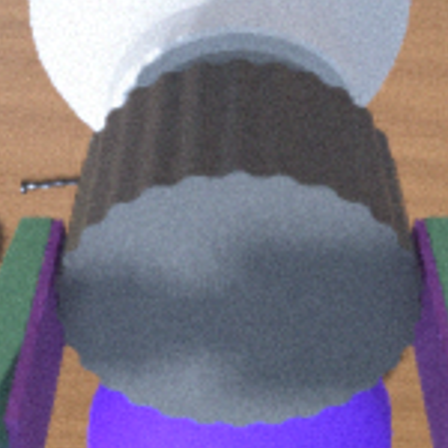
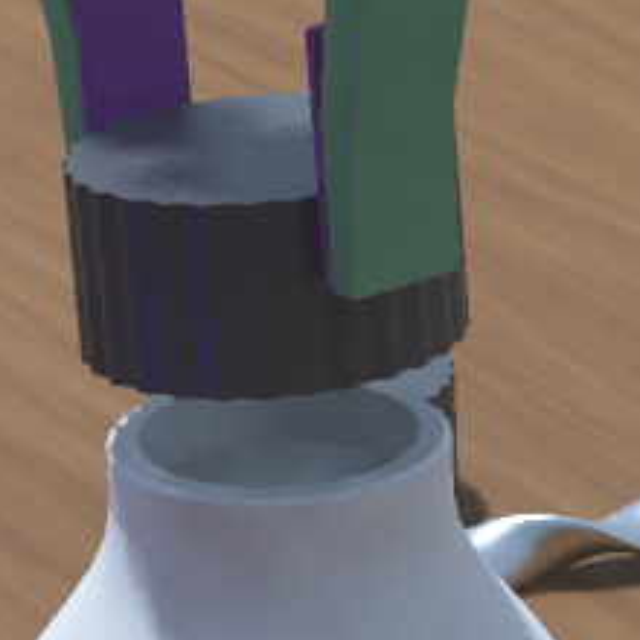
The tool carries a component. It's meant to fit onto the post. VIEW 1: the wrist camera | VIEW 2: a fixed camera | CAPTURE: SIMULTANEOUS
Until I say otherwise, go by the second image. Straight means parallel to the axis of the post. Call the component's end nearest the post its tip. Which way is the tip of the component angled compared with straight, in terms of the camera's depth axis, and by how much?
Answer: Toward the camera, 3°
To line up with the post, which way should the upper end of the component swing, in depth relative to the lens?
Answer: Toward the lens
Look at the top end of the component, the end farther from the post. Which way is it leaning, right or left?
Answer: Left
